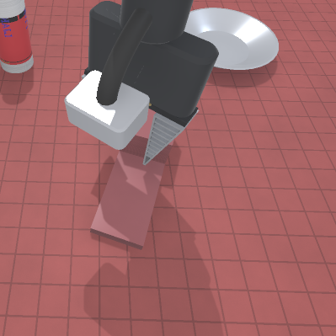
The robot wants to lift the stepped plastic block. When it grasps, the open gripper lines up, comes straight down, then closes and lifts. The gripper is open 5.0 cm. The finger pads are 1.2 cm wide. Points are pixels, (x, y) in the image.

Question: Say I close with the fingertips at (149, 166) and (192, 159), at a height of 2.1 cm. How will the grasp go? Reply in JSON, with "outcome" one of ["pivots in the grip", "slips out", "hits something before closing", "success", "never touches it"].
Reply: {"outcome": "slips out"}
